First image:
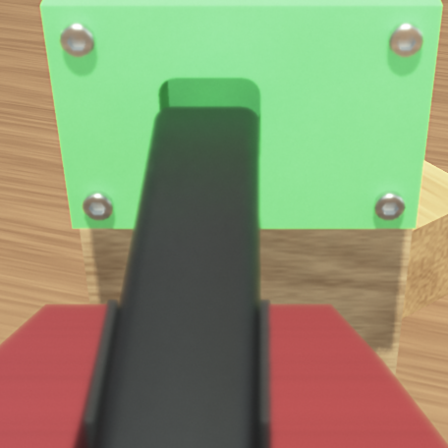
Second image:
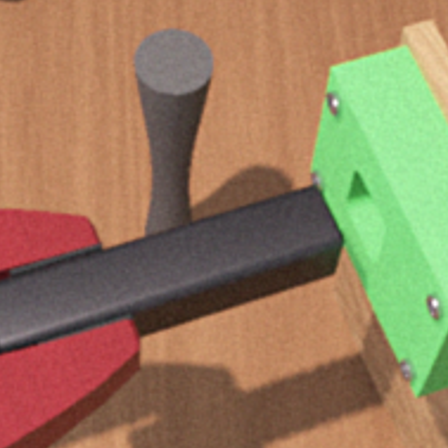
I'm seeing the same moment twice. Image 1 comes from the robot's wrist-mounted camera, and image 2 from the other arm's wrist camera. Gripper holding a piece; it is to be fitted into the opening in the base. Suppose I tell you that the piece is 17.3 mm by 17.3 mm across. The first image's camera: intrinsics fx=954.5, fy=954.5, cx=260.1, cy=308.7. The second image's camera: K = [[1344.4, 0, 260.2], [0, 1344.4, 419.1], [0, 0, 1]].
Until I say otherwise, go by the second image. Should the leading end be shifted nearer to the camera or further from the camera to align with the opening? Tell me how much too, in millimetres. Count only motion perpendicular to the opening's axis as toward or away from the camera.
0 mm

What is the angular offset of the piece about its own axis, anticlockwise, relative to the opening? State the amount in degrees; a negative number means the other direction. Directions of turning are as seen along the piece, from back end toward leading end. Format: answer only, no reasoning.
0

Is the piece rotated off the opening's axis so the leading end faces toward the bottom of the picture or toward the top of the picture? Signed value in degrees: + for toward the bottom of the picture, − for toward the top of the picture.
0

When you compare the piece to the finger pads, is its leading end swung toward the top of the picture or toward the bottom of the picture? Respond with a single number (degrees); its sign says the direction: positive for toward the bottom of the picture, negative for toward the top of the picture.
0
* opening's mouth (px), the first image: (210, 124)
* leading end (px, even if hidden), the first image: (208, 151)
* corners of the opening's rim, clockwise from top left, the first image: (157, 77), (260, 77), (260, 168), (163, 168)
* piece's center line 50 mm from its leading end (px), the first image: (191, 342)
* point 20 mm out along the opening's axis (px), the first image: (205, 183)
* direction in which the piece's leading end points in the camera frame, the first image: [0.00, -0.62, 0.79]
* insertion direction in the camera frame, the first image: [0.00, -0.62, 0.79]
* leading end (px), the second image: (328, 228)
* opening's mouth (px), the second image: (365, 217)
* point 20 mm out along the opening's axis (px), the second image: (285, 242)
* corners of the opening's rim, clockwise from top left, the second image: (355, 164), (387, 228), (374, 267), (345, 206)
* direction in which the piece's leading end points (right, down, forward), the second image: [0.92, -0.32, 0.21]
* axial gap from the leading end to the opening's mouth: 9 mm
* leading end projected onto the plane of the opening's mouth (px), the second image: (365, 217)
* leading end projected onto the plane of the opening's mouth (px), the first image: (210, 125)

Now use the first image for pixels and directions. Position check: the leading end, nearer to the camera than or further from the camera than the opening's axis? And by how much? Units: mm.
0 mm
